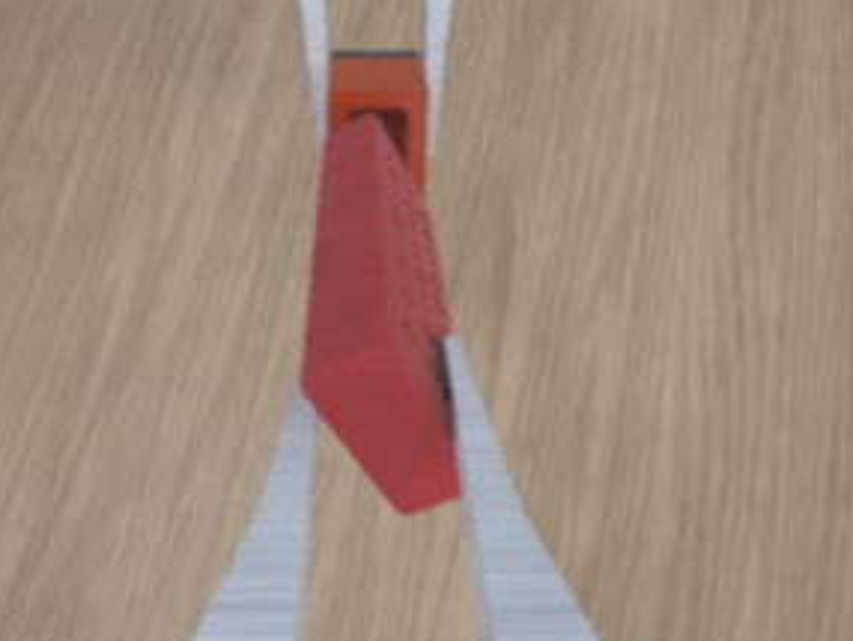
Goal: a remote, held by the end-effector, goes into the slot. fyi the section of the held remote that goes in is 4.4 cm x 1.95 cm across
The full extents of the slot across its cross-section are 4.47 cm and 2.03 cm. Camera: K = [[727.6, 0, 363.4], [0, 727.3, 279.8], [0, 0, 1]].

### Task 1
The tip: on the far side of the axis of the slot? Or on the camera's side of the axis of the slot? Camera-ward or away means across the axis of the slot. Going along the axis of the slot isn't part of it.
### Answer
Camera's side
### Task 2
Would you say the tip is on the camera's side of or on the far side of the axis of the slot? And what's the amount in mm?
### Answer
3 mm to the camera's side
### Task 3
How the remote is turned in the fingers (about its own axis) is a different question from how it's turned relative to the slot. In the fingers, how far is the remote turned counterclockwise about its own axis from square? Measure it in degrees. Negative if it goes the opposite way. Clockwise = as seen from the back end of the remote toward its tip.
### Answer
+28.2
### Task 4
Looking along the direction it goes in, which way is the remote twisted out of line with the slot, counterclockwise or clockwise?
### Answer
It's twisted 28.2° counterclockwise out of line.
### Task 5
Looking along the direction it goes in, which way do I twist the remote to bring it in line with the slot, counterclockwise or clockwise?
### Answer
Twist it 28.2° clockwise.
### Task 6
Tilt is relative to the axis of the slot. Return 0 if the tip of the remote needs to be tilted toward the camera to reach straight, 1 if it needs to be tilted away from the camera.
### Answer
1
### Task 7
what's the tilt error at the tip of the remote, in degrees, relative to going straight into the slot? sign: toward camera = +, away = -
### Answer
+2.1°
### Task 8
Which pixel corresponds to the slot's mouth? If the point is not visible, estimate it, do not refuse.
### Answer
(378, 172)
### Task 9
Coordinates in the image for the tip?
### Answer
(378, 180)
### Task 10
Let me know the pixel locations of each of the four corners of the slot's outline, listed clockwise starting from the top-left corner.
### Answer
(347, 110), (408, 109), (405, 229), (350, 230)
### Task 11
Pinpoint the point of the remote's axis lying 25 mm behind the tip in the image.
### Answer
(381, 216)
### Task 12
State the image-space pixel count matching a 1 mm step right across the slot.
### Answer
2.9
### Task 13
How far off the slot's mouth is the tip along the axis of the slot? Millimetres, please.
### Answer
Unclear from this far: probably 0 to 18 mm. A closer look would help.
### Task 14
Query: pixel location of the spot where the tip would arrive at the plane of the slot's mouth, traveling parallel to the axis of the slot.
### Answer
(377, 164)
